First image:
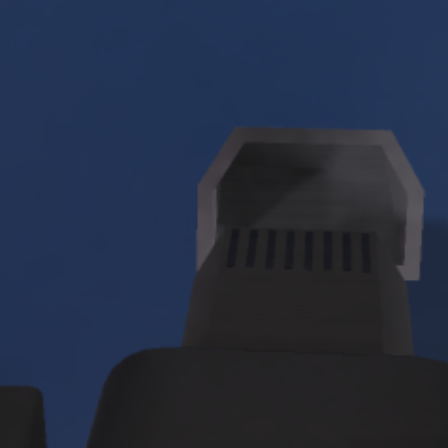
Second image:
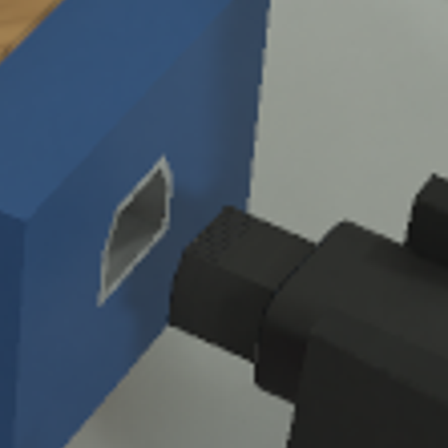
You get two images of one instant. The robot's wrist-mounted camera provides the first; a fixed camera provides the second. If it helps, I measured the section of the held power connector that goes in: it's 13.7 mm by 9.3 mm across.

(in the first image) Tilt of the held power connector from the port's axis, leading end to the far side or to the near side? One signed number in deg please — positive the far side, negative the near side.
-1

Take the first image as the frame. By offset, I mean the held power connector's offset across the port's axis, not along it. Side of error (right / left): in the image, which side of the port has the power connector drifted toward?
Left

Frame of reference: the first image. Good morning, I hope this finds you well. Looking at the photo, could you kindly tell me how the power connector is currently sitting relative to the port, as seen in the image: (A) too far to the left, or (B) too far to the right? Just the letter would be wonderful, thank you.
A

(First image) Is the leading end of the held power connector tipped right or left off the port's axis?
right

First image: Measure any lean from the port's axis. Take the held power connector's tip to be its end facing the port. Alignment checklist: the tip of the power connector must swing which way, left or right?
left

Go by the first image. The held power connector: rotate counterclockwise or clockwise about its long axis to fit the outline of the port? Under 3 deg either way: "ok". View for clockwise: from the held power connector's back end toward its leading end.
ok

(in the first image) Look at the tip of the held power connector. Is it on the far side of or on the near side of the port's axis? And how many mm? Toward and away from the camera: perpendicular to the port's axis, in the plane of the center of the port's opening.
0 mm
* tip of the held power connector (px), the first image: [300, 289]
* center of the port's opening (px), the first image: [310, 203]
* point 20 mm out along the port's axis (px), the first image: [322, 429]
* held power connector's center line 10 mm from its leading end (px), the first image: [294, 417]
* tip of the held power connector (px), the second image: [201, 258]
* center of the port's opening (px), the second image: [136, 224]
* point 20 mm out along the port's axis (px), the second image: [298, 286]
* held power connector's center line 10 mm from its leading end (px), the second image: [279, 293]
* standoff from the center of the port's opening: 9 mm
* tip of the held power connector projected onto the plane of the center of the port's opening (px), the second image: [132, 232]
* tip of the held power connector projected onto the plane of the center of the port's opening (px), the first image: [297, 209]
